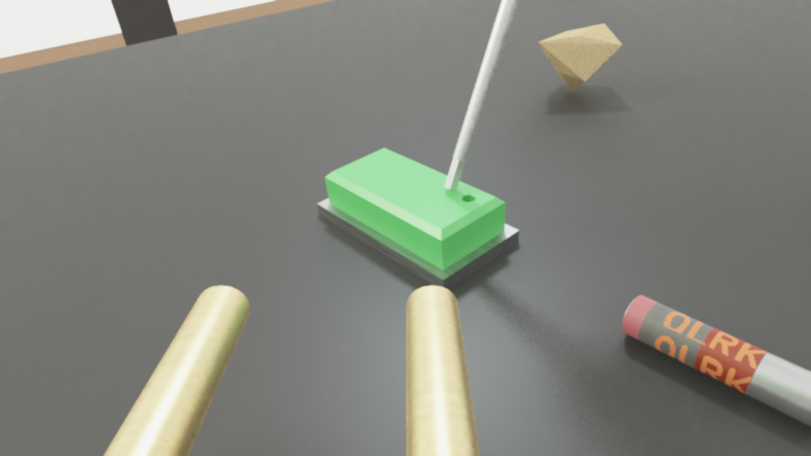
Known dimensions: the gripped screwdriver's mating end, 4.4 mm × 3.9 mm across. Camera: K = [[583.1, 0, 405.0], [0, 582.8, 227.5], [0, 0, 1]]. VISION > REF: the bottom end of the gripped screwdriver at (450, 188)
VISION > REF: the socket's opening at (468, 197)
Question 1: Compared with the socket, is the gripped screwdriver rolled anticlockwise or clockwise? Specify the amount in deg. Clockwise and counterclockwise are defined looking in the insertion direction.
Unclear from this view: probably between 9° clockwise and 23° anticlockwise. A closer look or another angle would help.

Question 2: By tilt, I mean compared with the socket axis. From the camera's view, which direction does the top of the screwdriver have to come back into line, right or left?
Left

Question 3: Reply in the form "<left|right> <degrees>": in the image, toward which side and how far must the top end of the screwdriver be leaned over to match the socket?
left 19

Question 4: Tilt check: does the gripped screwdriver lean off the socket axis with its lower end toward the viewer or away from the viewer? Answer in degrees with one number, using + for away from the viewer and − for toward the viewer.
-11

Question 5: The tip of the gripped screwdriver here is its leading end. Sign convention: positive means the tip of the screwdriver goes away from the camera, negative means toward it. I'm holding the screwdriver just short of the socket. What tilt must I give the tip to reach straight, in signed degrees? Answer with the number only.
11

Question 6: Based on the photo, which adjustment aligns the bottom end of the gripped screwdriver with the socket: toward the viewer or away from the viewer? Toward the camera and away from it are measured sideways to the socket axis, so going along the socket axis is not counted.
toward

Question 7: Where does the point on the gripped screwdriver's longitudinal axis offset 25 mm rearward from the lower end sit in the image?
(475, 111)

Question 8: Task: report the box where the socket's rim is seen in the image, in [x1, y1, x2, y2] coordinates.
[461, 194, 475, 201]

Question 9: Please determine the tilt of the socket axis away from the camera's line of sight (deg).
59°

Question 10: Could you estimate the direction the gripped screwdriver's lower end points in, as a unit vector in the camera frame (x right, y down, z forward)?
[-0.26, 0.88, 0.39]

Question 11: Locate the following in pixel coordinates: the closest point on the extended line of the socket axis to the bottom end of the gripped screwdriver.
(468, 195)

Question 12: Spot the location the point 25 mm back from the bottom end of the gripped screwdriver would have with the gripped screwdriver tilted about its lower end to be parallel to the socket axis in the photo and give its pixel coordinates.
(447, 113)

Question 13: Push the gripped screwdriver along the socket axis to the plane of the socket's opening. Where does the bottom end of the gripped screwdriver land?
(450, 190)
